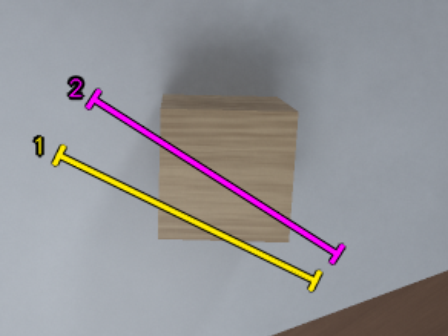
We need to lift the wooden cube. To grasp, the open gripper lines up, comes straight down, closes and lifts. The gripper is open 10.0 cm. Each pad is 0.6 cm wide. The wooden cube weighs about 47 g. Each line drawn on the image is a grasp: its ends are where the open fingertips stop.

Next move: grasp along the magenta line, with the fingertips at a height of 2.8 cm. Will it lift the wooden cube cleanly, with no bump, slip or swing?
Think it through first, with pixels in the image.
Open fingertips: (93, 99) and (337, 254)
Way in: clear.
The fingers overlap it by 1.5 cm from their tips.
Width at the pads: 5.3 cm
Once gripped, the pads press on it about 10° from head-on.
Weight: about 47 g
Center of mass: (221, 163), 0.5 cm horizontally from the middle of where it's gripped
The pads can hold that.
Answer: Yes
